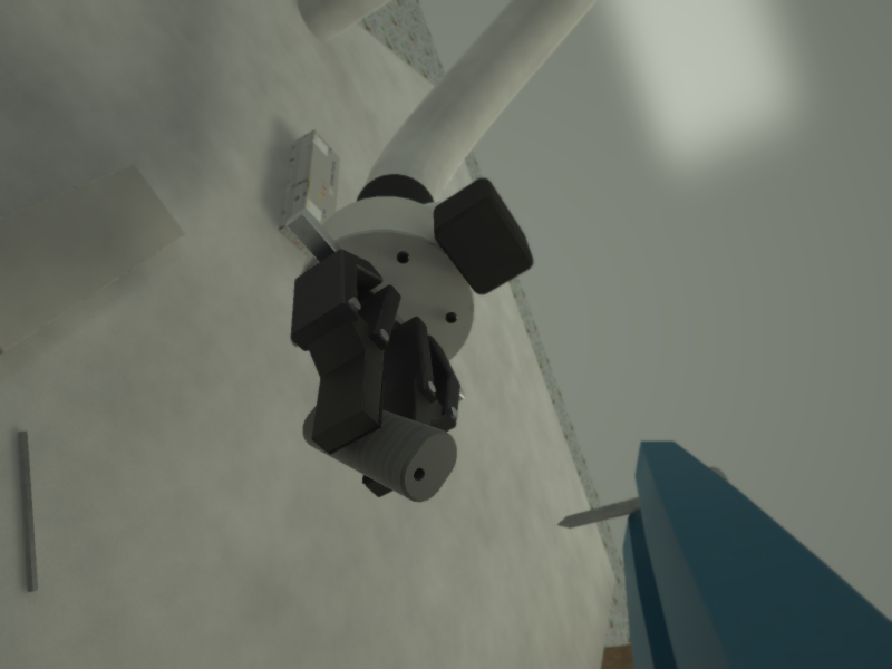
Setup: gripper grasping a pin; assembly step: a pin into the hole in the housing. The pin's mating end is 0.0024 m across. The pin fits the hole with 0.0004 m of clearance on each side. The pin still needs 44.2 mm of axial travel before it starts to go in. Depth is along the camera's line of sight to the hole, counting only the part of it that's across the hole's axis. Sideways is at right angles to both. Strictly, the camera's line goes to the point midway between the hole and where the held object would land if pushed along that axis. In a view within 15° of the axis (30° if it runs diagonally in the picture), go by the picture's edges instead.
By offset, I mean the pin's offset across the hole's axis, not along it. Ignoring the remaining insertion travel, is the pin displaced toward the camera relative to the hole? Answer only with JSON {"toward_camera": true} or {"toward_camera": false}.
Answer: {"toward_camera": false}
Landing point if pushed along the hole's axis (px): [431, 468]

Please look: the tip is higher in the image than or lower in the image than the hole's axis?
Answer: Higher

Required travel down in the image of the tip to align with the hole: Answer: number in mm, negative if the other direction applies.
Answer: +2.6
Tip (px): [558, 524]
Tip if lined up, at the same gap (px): [545, 533]
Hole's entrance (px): [419, 474]

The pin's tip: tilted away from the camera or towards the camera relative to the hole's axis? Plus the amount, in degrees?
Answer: Away, 22 deg
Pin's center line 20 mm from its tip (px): [625, 507]
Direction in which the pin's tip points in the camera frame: [-0.43, 0.42, 0.80]
